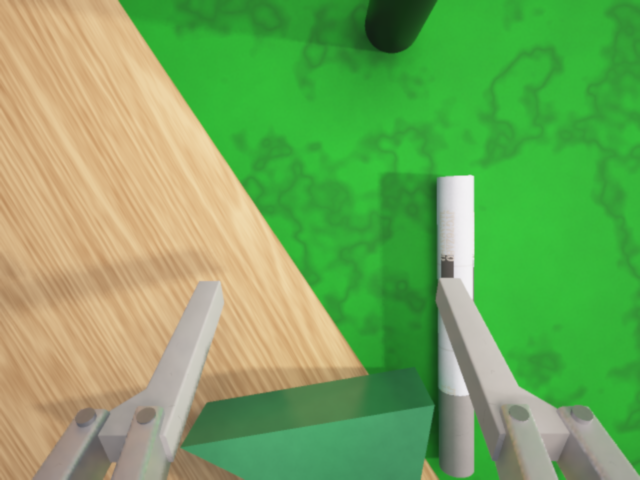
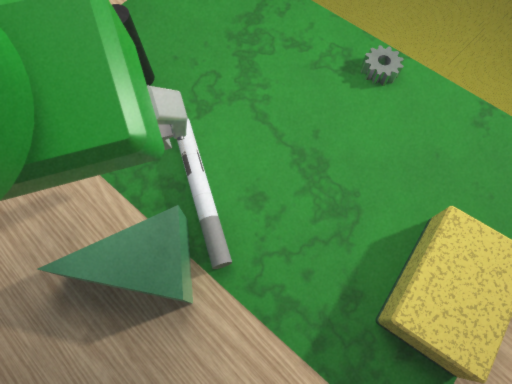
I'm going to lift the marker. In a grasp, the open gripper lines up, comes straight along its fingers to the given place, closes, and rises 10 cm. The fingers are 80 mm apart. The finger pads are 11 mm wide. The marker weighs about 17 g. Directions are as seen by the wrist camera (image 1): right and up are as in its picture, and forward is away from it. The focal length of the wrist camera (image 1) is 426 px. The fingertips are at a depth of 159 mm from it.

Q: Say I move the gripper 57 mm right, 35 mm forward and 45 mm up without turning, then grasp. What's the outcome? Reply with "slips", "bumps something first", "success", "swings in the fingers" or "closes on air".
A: success

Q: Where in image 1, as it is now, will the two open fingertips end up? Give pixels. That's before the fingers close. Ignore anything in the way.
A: [363, 185] and [540, 182]

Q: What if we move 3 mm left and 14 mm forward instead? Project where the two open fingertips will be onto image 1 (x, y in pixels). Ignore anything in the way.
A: [224, 288] and [420, 286]

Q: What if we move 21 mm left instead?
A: [167, 292] and [381, 290]
